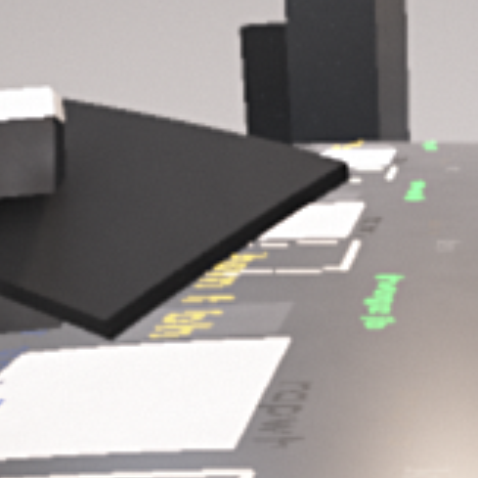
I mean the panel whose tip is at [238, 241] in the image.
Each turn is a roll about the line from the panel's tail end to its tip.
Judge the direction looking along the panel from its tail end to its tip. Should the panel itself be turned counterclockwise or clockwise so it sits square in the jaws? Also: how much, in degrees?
18° counterclockwise

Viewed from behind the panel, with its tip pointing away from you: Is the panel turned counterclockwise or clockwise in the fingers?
clockwise

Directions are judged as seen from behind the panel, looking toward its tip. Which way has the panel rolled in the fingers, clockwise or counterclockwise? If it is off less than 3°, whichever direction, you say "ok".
clockwise
